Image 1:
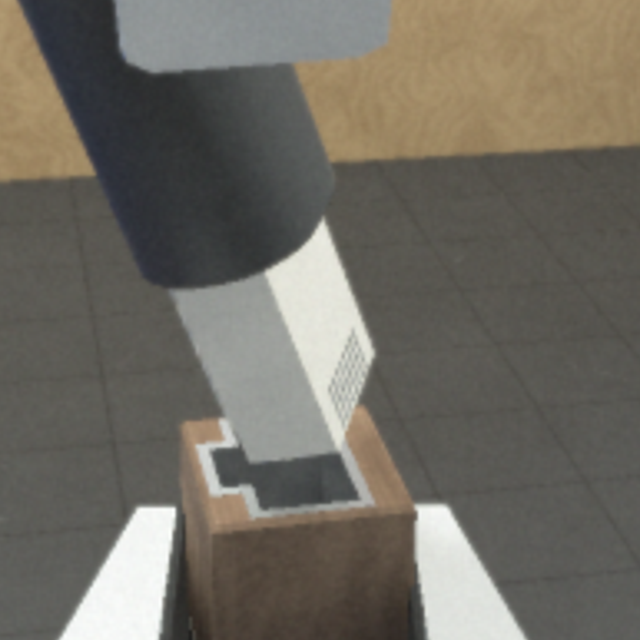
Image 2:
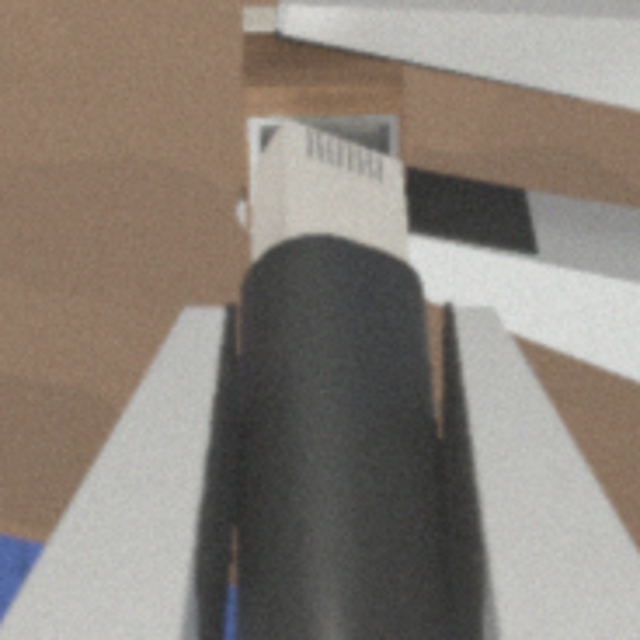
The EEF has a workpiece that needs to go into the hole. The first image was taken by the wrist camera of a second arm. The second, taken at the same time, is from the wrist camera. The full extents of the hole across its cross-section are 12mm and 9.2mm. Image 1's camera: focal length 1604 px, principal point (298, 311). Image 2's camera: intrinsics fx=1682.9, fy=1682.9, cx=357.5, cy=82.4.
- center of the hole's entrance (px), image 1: (293, 461)
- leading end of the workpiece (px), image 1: (314, 408)
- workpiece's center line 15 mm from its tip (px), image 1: (241, 230)
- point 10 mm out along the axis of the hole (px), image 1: (294, 336)
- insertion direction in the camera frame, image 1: [-0.01, 0.90, 0.44]
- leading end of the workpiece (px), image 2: (326, 163)
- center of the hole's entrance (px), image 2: (324, 159)
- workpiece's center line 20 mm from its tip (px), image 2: (333, 334)
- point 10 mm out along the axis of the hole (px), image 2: (328, 205)
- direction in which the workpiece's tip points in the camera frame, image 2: [-0.04, -0.66, 0.75]
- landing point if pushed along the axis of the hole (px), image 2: (325, 144)
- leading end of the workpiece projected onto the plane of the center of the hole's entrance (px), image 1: (314, 459)
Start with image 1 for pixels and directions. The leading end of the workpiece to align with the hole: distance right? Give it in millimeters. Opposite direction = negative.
-1.5
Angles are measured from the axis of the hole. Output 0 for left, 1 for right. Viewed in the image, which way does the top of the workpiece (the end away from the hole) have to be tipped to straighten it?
1
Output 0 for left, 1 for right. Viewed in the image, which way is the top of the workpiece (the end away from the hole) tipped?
0
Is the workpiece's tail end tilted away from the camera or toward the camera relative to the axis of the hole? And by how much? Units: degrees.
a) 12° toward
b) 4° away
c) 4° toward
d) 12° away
c
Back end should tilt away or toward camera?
away
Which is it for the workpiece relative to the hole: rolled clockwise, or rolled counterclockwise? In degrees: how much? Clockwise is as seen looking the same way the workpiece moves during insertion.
27° clockwise
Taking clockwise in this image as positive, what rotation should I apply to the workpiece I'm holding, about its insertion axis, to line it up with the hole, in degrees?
-27°
